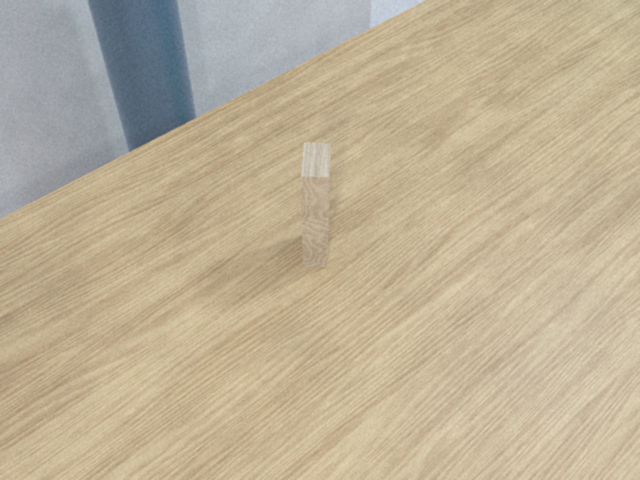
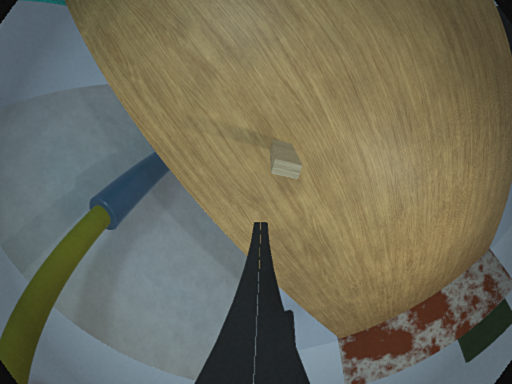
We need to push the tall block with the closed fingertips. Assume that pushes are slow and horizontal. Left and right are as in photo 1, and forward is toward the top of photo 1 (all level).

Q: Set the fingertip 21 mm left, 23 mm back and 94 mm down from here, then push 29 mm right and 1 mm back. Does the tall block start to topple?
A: Yes.
